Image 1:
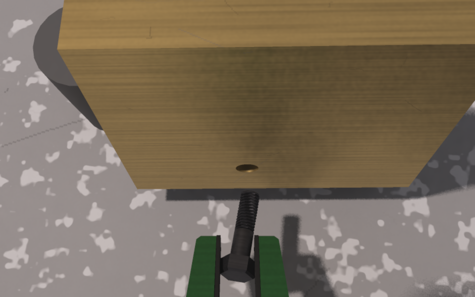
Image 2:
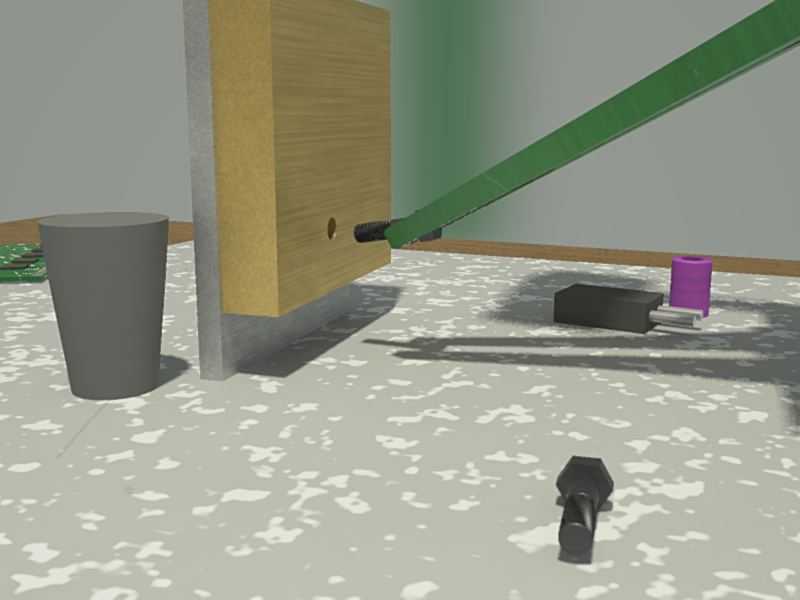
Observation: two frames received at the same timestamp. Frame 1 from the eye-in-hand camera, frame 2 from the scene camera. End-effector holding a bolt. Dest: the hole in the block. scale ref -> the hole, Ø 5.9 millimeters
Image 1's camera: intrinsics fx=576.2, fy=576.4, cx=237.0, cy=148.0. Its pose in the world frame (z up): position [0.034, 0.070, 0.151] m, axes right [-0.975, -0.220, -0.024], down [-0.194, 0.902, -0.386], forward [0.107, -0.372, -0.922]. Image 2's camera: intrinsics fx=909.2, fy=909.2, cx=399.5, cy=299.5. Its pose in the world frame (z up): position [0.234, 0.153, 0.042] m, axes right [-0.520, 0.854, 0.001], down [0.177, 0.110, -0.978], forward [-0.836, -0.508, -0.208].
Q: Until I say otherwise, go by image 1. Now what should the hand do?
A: Tilt the bolt's tail end 9 degrees right and 10 degrees farther from the camera, pivoting on its tip. Move the bolt 0.8 mm left and 1.0 mm closer to the camera. Then guide it straight in.
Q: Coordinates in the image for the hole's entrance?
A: (247, 168)
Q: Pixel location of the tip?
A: (250, 194)
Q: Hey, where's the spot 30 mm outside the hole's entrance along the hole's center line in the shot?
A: (247, 285)
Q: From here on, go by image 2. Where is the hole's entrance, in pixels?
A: (331, 228)
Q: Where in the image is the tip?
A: (358, 233)
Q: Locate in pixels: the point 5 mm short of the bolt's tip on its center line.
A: (375, 231)
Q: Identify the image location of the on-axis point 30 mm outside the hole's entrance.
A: (445, 234)
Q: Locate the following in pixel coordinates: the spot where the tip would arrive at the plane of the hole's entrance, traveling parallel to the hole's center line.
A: (333, 232)
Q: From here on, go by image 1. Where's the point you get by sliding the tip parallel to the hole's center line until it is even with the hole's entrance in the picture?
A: (250, 169)
